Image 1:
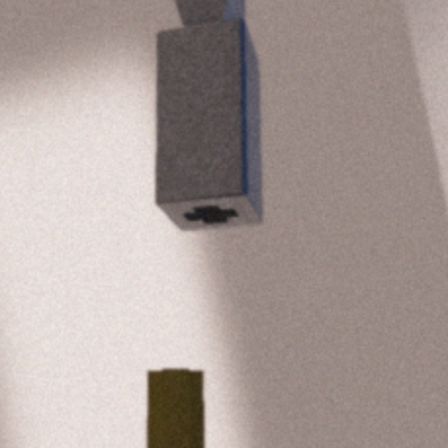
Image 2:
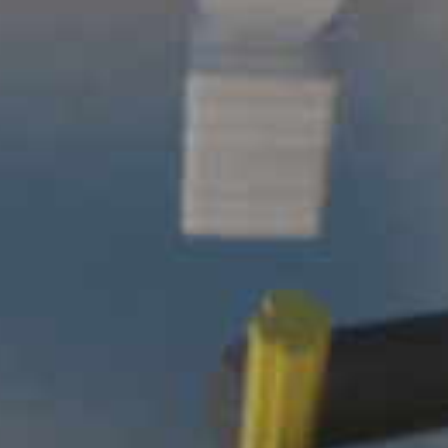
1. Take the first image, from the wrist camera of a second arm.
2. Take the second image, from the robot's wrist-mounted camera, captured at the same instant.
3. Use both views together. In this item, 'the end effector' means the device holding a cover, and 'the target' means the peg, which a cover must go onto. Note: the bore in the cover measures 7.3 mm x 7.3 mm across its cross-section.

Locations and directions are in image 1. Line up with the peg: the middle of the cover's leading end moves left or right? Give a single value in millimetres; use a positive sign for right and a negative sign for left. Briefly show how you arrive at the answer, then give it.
Leading end at (210, 215), peg at (176, 371)
Gap along the axis ≈ 21.5 mm
Pushed straight on, it lands at (211, 374)
Its miss has a component of 35.7 px right
Scale that way ≈ 7.99 px/mm
Offset = 35.7 / 7.99 = 4.5 mm
=> -4.5
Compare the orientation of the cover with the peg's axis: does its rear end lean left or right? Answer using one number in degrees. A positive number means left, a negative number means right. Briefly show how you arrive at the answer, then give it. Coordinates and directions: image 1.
Leading end at (210, 215)
30 mm back along its center line: (209, 18)
If it were straight, that would be at (209, 19)
The difference has a component of 0.1 px right
At about 6.91 px/mm, that's 0.1 / 6.91 = 0.0 mm
Its rear end leans asin(0.0 / 30) = 0° that way
=> 0
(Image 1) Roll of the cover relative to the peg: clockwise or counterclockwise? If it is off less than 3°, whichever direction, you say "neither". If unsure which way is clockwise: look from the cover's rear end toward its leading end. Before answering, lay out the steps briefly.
Across its leading end, its midline runs from (166, 219) to (256, 210)
Matched to the peg, that would run from (164, 215) to (257, 214)
So it's rolled about 15° clockwise
=> Clockwise
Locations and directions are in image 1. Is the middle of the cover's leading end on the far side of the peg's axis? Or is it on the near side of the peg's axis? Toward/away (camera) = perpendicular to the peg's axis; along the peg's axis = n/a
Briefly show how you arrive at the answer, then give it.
Image 1: leading end at (210, 215), peg at (176, 371)
Image 2: leading end at (252, 176), peg at (291, 322)
Let g be the gap along the axis, d the offset away from image 1's camera, and s the offset to the right in image 1
s ≈ 4.5 mm
In image 1 it looks 20.9 mm out along the axis: 0.99 g - 0.12 d = 20.9
In image 2 it looks -5.0 mm across the axis (right is positive): -0.93 d - 0.37 s = -5.0
Solving: g = 21.5 mm, d = 3.6 mm
=> Far side
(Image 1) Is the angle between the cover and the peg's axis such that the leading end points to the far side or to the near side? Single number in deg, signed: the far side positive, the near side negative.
0
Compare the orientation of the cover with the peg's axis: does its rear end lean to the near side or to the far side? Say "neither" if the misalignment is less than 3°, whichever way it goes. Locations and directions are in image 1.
neither
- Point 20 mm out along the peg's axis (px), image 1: (176, 216)
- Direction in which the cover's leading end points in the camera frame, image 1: [-0.01, 0.97, -0.23]
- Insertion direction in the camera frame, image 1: [0.00, 0.97, -0.23]
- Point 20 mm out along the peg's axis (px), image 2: (302, 218)
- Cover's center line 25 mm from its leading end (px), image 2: (265, 15)
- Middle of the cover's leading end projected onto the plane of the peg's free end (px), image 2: (244, 290)
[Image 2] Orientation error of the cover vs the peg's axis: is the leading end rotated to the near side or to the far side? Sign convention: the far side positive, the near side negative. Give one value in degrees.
0
